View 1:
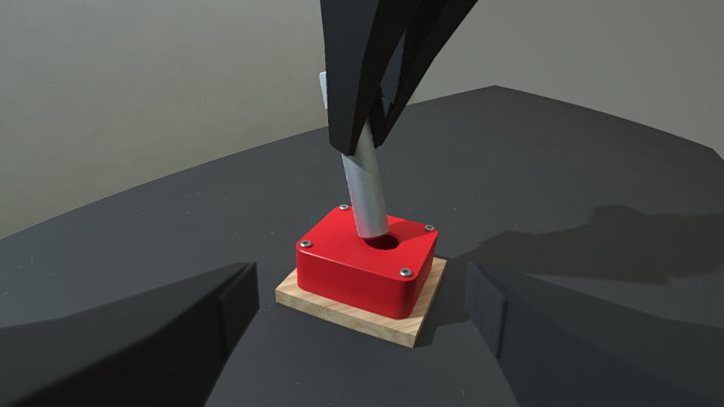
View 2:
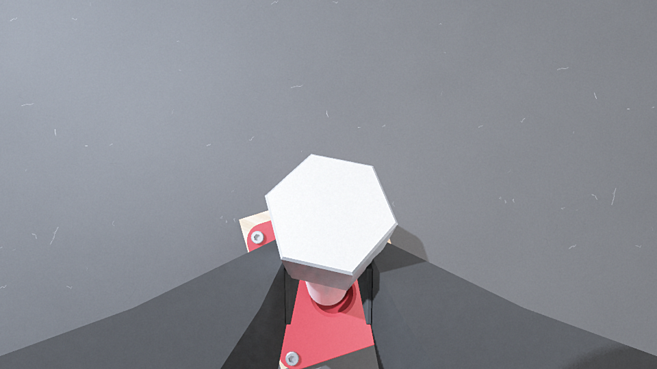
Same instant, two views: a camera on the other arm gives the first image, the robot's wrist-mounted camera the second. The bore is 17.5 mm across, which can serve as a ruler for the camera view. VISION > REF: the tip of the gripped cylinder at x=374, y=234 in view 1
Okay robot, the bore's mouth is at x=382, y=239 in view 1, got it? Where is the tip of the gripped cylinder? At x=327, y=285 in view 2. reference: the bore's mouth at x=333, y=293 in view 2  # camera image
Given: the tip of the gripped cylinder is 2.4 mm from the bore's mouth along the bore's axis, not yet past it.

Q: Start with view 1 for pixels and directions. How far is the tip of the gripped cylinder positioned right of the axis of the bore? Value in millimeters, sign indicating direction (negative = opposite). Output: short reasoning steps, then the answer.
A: Tip at x=374, y=234, bore at x=382, y=239
Gap along the axis ≈ 2.4 mm
Pushed straight in, it lands at x=374, y=238
Its miss has a component of 8.8 px left
Scale that way ≈ 1.9 px/mm
Offset = 8.8 / 1.9 = 4.6 mm
=> -4.6

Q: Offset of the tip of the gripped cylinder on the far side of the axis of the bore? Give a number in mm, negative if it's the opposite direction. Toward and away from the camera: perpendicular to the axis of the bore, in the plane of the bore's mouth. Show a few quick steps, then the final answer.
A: Tip at x=374, y=234, bore at x=382, y=239
Gap along the axis ≈ 2.4 mm
Pushed straight in, it lands at x=374, y=238
Its miss has a component of 0.1 px farther from the camera
Scale that way ≈ 0.98 px/mm
Offset = 0.1 / 0.98 = 0.1 mm
=> 0.1

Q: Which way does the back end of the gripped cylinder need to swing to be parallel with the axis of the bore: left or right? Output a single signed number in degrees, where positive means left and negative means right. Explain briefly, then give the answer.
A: Tip at x=374, y=234
30 mm back along its center line: x=363, y=179
If it were straight, that would be at x=379, y=182
The difference has a component of 16.4 px left
At about 2.01 px/mm, that's 16.4 / 2.01 = 8.2 mm
Its back end leans asin(8.2 / 30) = 16° that way, so its tip points right
=> -16

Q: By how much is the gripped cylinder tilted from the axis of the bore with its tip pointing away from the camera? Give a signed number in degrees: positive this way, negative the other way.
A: -12
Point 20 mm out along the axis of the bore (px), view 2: x=333, y=304
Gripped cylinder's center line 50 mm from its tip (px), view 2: x=328, y=255
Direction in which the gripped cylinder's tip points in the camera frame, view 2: [-0.01, 0.44, 0.90]
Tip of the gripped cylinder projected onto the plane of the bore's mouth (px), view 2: x=327, y=284

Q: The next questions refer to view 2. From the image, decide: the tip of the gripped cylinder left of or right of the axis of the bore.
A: Left

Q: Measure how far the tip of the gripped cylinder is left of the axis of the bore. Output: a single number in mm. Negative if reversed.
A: 2.5
